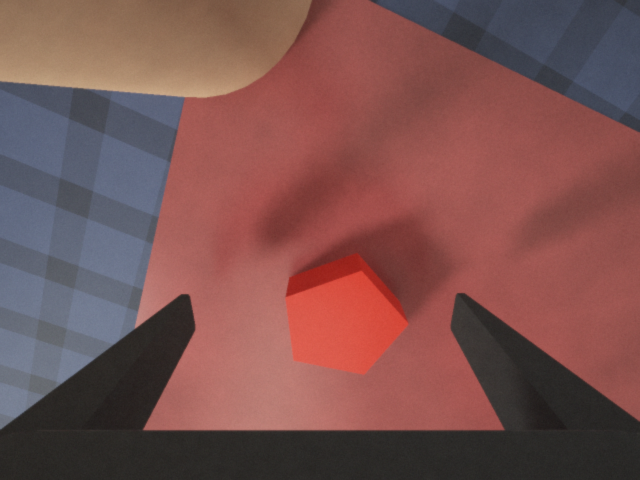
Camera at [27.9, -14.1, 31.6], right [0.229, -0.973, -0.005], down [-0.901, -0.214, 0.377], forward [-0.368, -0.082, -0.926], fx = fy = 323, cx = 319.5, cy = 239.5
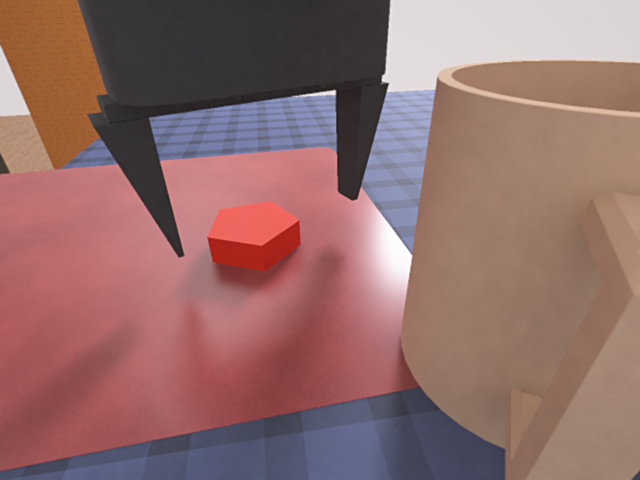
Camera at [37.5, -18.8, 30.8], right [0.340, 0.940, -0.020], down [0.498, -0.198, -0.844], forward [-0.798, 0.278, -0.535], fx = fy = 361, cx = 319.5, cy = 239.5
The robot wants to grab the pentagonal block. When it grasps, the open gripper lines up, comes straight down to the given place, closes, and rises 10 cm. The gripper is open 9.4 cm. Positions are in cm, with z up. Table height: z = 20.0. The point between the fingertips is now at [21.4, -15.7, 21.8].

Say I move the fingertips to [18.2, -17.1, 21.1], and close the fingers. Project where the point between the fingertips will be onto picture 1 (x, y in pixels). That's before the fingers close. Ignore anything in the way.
[337, 368]

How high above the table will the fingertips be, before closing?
1.1 cm

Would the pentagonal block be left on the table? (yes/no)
yes

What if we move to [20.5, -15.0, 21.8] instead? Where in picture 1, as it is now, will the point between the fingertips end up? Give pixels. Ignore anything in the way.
[298, 326]
